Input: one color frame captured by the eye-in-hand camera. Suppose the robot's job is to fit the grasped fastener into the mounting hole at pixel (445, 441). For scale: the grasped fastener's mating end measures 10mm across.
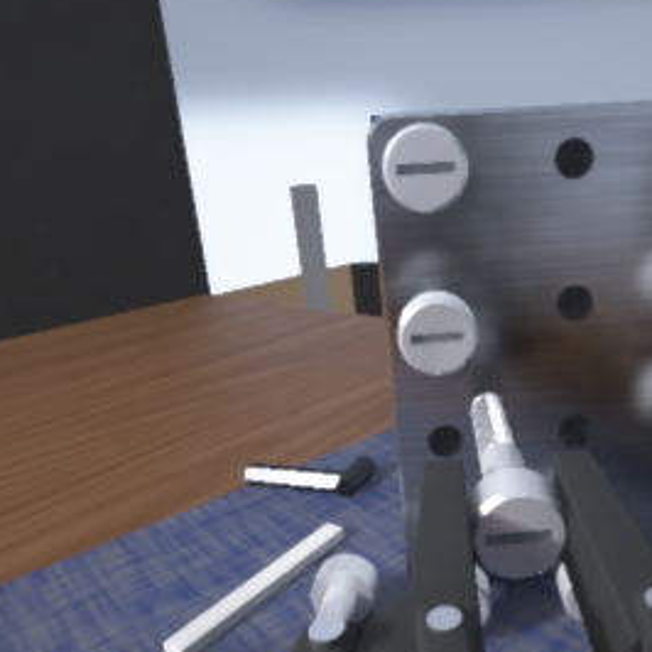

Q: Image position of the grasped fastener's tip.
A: (488, 409)

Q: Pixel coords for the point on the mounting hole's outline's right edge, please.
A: (463, 438)

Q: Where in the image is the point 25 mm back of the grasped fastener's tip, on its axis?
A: (498, 447)

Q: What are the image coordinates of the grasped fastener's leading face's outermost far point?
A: (490, 424)

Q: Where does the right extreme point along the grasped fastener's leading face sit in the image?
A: (505, 406)

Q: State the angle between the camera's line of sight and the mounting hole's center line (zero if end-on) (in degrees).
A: 24.8

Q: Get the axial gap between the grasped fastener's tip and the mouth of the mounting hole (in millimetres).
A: 7

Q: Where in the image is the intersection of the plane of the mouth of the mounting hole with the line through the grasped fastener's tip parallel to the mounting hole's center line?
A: (486, 399)

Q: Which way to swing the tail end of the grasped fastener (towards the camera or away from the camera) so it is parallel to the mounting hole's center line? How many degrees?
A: 0.0 degrees

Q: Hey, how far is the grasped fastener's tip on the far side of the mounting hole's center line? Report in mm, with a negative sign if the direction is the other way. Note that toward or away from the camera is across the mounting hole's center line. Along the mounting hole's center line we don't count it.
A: -11

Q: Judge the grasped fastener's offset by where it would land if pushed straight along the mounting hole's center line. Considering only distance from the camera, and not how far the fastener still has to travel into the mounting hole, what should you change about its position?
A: Move it farther from the camera
